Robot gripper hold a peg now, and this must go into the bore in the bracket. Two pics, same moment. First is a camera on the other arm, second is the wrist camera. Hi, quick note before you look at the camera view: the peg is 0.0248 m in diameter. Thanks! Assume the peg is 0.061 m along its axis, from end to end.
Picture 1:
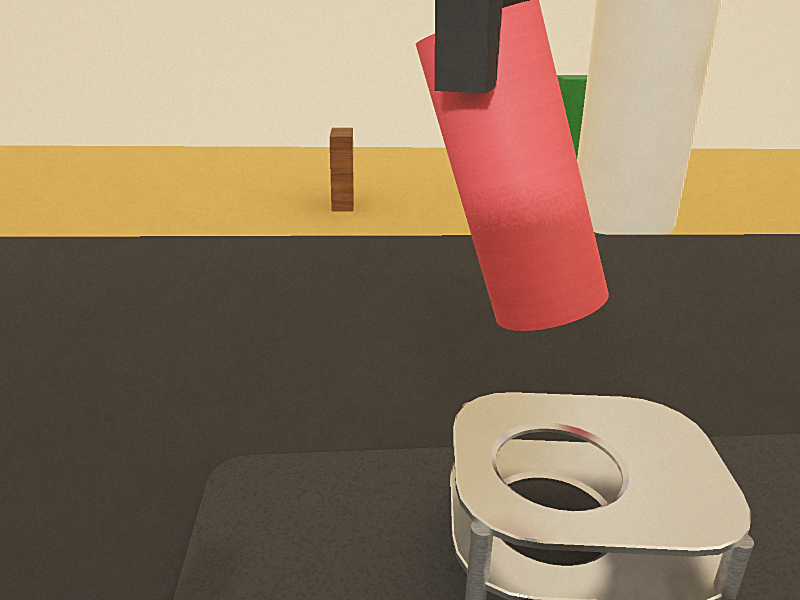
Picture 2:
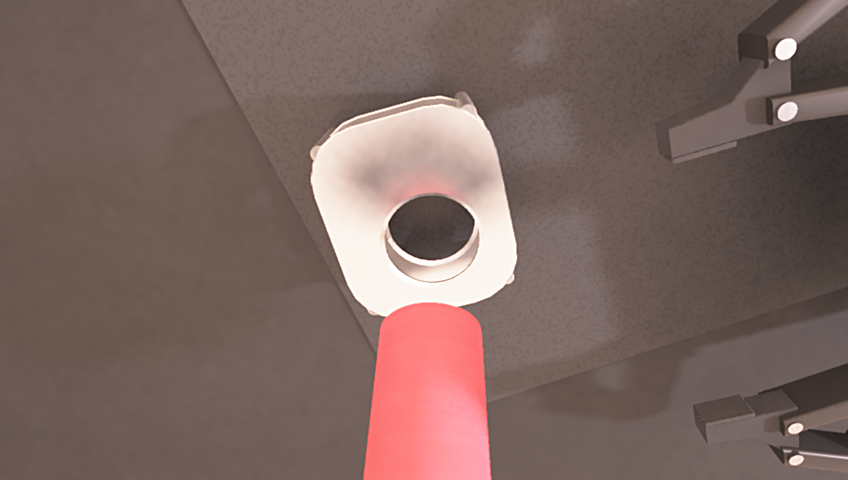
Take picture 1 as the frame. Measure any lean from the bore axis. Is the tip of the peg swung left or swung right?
It's swung right.
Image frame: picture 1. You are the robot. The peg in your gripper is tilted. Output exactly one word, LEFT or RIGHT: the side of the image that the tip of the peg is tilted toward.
RIGHT
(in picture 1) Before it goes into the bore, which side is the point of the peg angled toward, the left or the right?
It's angled toward the right.
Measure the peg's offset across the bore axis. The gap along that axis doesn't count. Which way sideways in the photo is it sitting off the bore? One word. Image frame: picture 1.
left
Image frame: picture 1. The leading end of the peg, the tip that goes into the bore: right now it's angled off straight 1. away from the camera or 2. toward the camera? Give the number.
2
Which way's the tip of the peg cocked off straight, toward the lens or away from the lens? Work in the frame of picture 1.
Toward
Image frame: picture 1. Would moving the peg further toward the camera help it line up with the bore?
Yes
